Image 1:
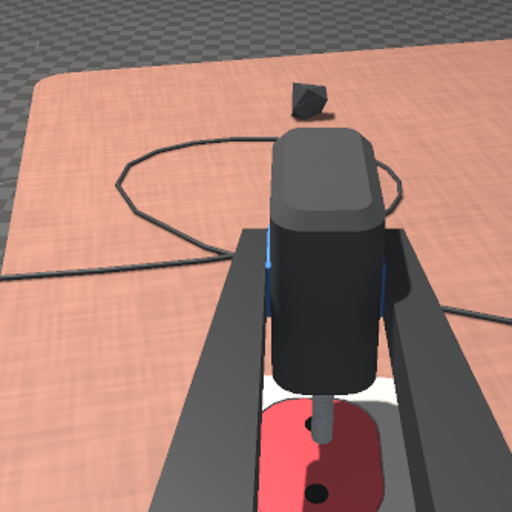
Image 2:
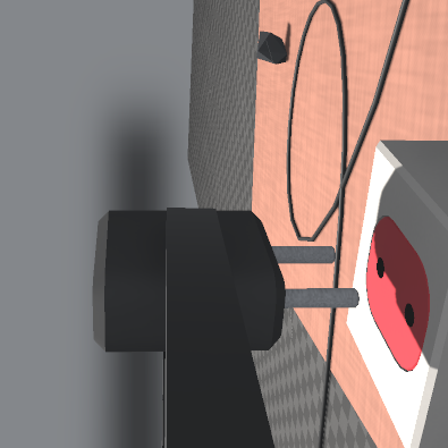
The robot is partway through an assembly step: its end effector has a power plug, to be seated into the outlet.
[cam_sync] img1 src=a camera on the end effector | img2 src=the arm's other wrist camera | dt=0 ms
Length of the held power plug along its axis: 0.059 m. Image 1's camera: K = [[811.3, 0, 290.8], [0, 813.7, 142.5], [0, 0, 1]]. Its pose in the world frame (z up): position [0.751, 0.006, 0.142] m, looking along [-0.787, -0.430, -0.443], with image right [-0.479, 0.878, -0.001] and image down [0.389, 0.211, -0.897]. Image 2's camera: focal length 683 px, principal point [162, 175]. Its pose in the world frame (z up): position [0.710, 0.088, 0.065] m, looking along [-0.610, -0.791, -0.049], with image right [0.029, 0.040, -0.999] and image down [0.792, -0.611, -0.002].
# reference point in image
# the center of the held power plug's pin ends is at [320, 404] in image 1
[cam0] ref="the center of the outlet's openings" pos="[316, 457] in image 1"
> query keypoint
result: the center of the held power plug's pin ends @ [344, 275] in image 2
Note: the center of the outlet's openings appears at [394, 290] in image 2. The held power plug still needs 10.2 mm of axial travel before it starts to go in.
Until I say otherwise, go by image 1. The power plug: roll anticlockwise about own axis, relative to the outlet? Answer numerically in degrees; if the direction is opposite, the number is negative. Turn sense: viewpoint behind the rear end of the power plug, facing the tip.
1
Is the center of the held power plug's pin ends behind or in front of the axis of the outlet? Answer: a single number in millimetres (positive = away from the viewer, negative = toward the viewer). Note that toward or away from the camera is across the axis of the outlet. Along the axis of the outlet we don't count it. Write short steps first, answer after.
Image 1: tip at [320, 404], outlet at [316, 457]
Image 2: tip at [344, 275], outlet at [394, 290]
Let g be the gap along the axis, d the offset away from image 1's camera, and s the offset to the right in image 1
s ≈ 0.7 mm
In image 1 it looks 10.7 mm out along the axis: 0.68 g + 0.74 d = 10.7
In image 2 it looks 10.9 mm out along the axis: 0.93 g + 0.29 d - 0.21 s = 10.9
Solving: g = 10.3 mm, d = 5.0 mm
Final answer: 5.0
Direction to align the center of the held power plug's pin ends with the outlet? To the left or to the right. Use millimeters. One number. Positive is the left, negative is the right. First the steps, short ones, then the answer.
Tip at [320, 404], outlet at [316, 457]
Gap along the axis ≈ 10.2 mm
Pushed straight in, it lands at [319, 439]
Its miss has a component of 3.4 px to the right
Scale that way ≈ 4.55 px/mm
Offset = 3.4 / 4.55 = 0.7 mm
Final answer: 0.7
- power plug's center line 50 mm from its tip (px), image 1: [324, 204]
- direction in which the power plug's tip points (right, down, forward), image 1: [0.00, 0.90, 0.44]
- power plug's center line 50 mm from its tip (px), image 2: [133, 276]
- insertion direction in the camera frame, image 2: [1.00, 0.00, 0.05]
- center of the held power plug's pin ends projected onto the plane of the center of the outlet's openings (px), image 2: [387, 274]
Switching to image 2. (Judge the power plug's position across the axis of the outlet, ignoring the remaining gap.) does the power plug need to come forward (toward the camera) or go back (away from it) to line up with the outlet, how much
forward, 3.8 mm
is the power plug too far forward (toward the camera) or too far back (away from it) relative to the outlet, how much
too far back, 3.8 mm
